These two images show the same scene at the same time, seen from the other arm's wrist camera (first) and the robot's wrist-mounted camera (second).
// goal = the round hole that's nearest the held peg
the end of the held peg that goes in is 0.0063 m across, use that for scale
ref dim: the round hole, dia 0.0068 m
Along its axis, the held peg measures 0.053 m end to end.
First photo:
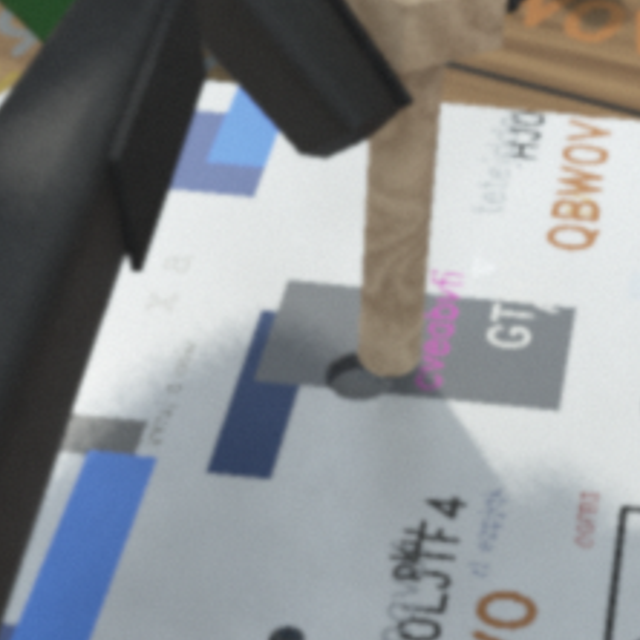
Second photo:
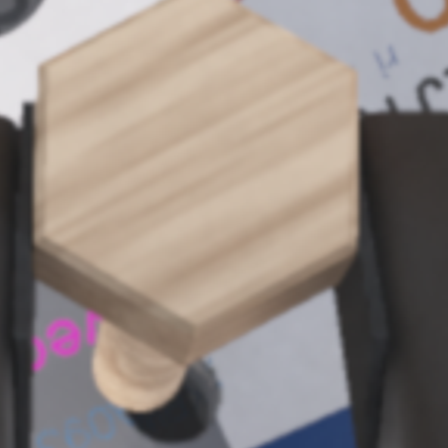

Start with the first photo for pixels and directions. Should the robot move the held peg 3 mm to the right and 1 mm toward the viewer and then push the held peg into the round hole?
No. That move goes the wrong way. Tilt the held peg's back end 4° to the left and 6° away from the viewer, pivoting on its bottom. Move the held peg 3 mm to the left and 1 mm toward the viewer. Then guide it straight in.
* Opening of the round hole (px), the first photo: (360, 375)
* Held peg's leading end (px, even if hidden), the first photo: (389, 358)
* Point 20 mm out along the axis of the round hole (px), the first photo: (353, 223)
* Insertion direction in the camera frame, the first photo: [-0.03, 0.76, 0.65]
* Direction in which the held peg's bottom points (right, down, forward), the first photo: [-0.10, 0.70, 0.71]
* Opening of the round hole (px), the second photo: (172, 396)
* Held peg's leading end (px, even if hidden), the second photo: (137, 368)
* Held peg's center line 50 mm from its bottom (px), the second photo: (192, 173)
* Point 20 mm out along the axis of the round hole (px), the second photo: (180, 371)
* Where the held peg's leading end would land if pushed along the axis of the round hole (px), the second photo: (137, 370)
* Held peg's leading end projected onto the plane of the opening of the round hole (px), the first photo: (389, 368)
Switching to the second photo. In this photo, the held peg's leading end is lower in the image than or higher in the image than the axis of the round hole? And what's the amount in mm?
Higher, 2 mm
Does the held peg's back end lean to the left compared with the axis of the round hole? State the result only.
No
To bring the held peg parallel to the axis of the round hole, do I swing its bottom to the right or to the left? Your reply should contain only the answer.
Right
